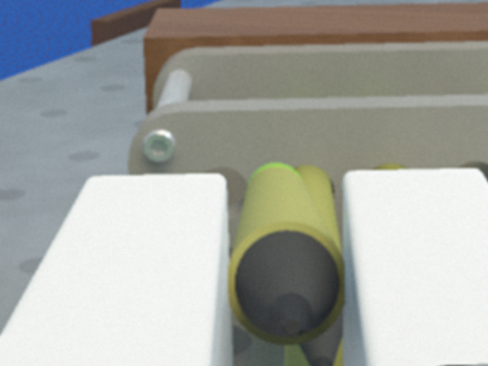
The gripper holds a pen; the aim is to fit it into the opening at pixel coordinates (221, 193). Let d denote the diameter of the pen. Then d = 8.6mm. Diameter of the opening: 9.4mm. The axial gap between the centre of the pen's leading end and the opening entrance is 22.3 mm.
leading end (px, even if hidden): [275, 191]
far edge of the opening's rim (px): [220, 220]
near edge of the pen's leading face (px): [277, 169]
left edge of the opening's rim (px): [194, 192]
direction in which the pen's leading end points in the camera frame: [-0.02, 0.05, 1.00]
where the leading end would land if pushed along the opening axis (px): [275, 147]
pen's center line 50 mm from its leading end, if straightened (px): [277, 350]
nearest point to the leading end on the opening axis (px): [215, 243]

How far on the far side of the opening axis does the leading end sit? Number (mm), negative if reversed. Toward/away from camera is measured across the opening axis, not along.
-8.6

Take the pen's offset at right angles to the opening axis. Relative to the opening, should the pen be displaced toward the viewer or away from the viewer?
Away from the viewer

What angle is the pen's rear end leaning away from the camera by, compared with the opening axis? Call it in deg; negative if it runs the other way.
-15.4

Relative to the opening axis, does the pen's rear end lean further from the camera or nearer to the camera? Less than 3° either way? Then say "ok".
nearer
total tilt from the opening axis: 15.4°
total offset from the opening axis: 12.1 mm
